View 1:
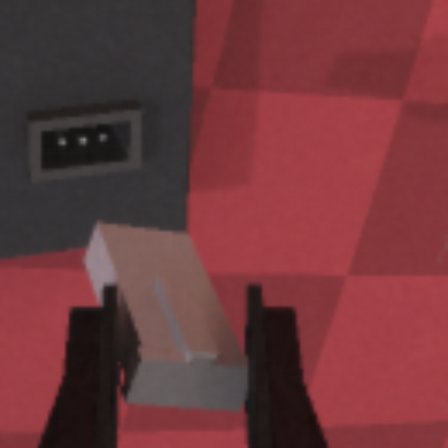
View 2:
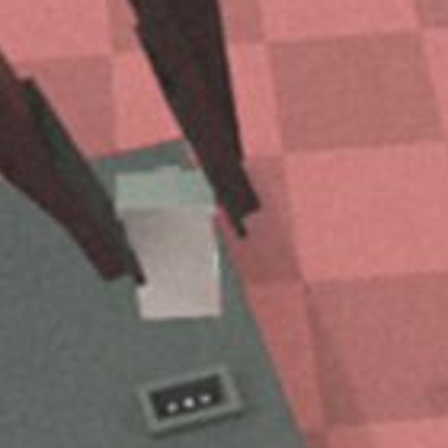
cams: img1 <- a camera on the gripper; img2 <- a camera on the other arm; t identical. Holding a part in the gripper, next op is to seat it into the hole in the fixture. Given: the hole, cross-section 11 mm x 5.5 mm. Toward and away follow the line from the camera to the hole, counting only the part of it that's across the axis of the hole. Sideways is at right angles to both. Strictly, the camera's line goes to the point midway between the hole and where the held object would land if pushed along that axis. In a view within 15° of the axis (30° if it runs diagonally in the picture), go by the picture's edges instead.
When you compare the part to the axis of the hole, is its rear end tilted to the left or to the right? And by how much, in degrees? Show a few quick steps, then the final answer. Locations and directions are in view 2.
Leading end at [181, 303]
20 mm back along its center line: [168, 208]
If it were straight, that would be at [175, 203]
The difference has a component of 7.3 px to the left
At about 8.07 px/mm, that's 7.3 / 8.07 = 0.9 mm
Its rear end leans asin(0.9 / 20) = 3° that way, so its leading end points to the right
Answer: 3° left
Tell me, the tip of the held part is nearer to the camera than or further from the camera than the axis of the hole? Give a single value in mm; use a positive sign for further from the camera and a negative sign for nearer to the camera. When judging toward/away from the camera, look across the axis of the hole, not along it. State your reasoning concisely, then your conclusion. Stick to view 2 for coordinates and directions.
View 2: leading end at [181, 303], hole at [188, 397]
View 1: leading end at [136, 245], hole at [86, 146]
Let g be the gap along the axis, d the offset away from view 2's camera, and s the offset to the right in view 2
s ≈ -0.1 mm
In view 2 it looks 12.7 mm out along the axis: 0.57 g + 0.82 d = 12.7
In view 1 it looks 12.0 mm out along the axis: 0.55 g - 0.68 d + 0.49 s = 12.0
Solving: g = 22.1 mm, d = 0.1 mm
Answer: 0.1
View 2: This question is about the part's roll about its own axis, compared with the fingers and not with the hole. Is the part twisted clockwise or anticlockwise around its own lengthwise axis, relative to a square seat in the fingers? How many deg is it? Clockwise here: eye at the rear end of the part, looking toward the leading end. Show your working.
Across its leading end, its midline runs from [142, 305] to [220, 301]
Square in the fingers, that would run from [144, 314] to [218, 291]
So it's rolled about 18° clockwise
Answer: 18° clockwise
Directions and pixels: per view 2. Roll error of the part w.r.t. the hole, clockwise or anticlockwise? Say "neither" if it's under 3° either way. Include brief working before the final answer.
Across its leading end, its midline runs from [142, 305] to [220, 301]
Matched to the hole, that would run from [144, 313] to [218, 292]
So it's rolled about 16° clockwise
Answer: clockwise
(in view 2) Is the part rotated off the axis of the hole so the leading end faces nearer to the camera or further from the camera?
further
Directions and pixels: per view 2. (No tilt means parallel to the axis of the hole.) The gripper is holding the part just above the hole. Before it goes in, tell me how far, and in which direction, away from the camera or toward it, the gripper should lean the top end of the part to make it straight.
2 degrees, away from the camera
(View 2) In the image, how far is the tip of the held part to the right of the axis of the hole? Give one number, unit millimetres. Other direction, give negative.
-0.1
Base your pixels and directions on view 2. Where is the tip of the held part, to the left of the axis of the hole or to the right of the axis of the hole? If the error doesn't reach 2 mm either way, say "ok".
ok
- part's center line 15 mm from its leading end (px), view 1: [169, 330]
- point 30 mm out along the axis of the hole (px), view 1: [157, 286]
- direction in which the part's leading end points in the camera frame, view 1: [-0.24, -0.39, 0.89]
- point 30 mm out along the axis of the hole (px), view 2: [180, 266]
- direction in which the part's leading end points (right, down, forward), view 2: [0.07, 0.56, 0.82]
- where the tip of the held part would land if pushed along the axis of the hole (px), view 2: [187, 397]
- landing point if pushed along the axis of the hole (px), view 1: [85, 145]
